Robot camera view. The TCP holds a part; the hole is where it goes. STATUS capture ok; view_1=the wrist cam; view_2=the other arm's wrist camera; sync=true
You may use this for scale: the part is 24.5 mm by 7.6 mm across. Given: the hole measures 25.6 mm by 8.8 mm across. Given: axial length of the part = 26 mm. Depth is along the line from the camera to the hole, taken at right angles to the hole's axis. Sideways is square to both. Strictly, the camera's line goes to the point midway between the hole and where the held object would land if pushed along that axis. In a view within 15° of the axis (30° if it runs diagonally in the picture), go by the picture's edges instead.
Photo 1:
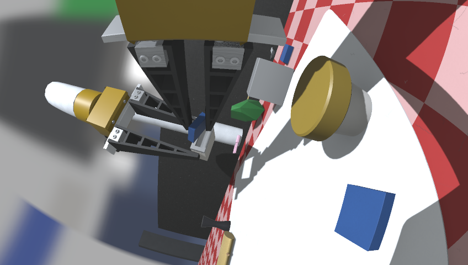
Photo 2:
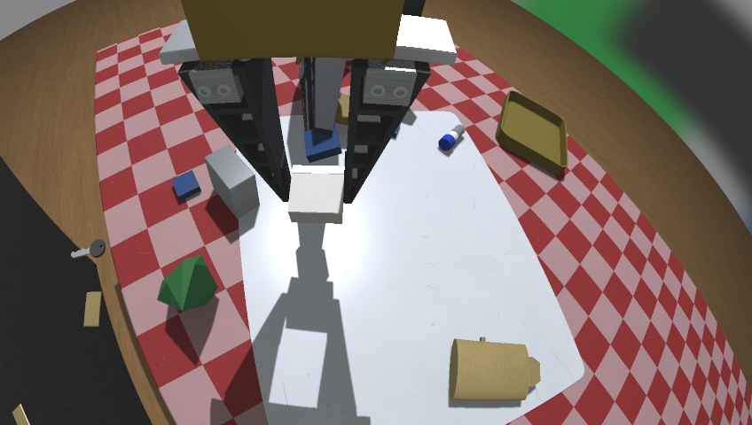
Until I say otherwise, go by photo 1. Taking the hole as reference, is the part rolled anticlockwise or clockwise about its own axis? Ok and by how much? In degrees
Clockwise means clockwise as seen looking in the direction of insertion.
Clockwise, 14 degrees
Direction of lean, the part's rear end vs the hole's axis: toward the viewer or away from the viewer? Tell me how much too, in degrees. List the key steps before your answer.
Leading end at [196, 134]
20 mm back along its center line: [198, 124]
If it were straight, that would be at [194, 126]
The difference has a component of 1.0 px away from the viewer
At about 0.83 px/mm, that's 1.0 / 0.83 = 1.2 mm
Its rear end leans asin(1.2 / 20) = 3° that way, so its leading end points toward the viewer
So: Away, 3 degrees
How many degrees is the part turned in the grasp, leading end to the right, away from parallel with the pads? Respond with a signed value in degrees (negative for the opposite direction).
-6
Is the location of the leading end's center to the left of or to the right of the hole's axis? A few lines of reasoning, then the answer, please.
Leading end at [196, 134], hole at [202, 137]
Gap along the axis ≈ 12.3 mm
Pushed straight in, it lands at [198, 138]
Its miss has a component of 3.8 px to the left
Scale that way ≈ 0.84 px/mm
Offset = 3.8 / 0.84 = 4.5 mm
So: Left
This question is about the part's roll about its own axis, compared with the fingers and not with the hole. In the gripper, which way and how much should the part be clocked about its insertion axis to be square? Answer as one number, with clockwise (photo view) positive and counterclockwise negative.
-30°
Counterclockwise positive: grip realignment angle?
+30°
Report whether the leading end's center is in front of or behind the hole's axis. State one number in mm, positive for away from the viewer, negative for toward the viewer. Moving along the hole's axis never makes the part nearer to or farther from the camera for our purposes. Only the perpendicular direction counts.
-0.3
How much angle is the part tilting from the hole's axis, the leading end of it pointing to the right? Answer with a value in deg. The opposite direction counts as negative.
-13
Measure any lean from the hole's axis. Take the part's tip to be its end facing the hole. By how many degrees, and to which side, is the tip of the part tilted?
13° to the left
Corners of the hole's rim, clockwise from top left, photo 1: [202, 126], [208, 128], [201, 147], [194, 145]
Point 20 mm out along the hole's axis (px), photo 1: [199, 129]
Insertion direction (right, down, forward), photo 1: [-0.02, 0.43, 0.90]
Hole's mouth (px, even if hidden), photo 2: [319, 172]
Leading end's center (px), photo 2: [324, 155]
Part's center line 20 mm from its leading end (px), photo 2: [321, 135]
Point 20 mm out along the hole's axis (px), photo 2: [321, 148]
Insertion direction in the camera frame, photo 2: [0.02, 0.91, -0.40]
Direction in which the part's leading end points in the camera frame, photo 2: [0.21, 0.83, -0.51]
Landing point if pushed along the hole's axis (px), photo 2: [323, 170]
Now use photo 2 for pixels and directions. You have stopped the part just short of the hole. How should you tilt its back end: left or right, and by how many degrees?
Right, 10°
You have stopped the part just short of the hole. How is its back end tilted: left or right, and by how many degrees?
Left, 10°
